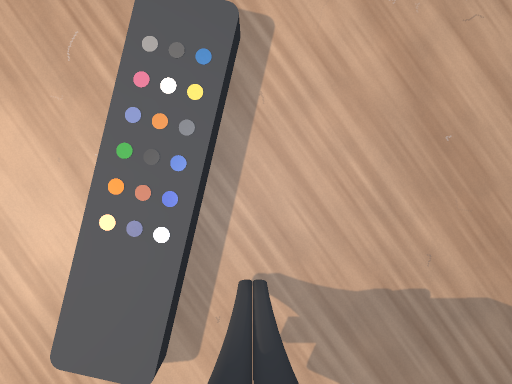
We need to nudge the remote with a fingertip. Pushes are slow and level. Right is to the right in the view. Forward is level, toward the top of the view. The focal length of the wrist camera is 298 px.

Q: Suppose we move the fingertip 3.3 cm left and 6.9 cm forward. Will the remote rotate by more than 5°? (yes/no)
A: yes

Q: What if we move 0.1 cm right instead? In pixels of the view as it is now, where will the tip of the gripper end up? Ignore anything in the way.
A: [254, 283]

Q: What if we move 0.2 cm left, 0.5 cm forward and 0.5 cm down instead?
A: [248, 270]
